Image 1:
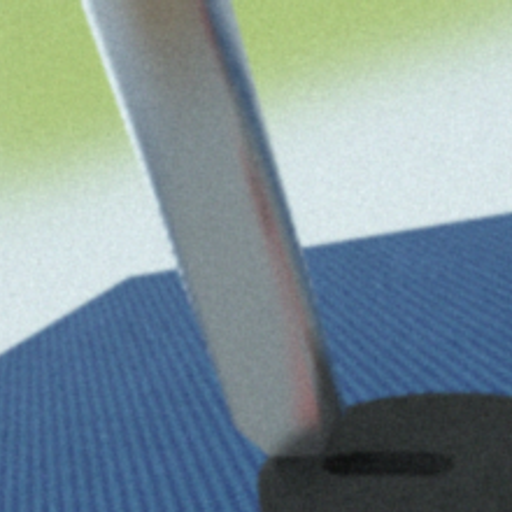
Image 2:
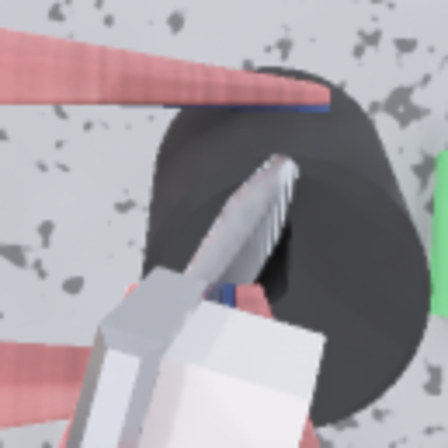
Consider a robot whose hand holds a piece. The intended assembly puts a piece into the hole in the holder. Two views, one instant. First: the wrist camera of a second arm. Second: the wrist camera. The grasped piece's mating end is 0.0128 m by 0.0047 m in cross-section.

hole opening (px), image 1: [387, 463]
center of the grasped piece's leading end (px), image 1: [300, 448]
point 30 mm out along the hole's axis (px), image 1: [376, 170]
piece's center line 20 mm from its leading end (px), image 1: [243, 271]
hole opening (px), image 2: [267, 257]
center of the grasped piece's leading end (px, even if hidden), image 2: [274, 197]
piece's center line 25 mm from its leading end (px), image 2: [260, 216]
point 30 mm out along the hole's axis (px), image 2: [276, 333]
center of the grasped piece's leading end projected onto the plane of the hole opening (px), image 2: [273, 194]
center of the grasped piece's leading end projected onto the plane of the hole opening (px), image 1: [301, 462]

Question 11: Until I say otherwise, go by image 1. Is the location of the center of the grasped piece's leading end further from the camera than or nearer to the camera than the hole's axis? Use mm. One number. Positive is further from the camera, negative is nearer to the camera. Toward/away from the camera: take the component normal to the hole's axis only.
1.5

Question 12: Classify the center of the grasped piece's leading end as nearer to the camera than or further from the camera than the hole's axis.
further

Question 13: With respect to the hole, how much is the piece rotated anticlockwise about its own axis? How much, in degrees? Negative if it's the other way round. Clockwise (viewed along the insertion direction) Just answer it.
-12.5

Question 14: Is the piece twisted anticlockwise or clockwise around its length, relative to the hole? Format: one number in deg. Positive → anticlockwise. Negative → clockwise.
-12.5

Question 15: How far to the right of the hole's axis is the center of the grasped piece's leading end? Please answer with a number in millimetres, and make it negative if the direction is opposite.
-9.3

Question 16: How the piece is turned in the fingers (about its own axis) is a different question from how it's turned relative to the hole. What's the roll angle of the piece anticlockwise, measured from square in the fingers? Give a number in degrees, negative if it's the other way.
-15.0

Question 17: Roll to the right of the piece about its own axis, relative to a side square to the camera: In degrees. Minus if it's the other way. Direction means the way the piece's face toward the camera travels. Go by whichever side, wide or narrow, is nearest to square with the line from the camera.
-27.4

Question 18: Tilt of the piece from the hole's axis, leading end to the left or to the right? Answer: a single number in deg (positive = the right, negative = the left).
11.5

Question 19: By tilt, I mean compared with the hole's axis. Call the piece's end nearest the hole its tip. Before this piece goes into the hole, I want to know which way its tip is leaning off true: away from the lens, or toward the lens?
Away from the lens

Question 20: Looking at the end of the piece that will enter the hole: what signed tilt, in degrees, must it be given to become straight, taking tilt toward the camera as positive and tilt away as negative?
5.6°

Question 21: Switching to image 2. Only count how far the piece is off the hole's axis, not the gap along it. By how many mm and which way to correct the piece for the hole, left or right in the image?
1.9 mm left

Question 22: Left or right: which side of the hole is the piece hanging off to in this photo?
right

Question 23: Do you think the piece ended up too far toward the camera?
Yes

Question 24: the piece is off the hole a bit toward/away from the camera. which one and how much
toward, 9.2 mm
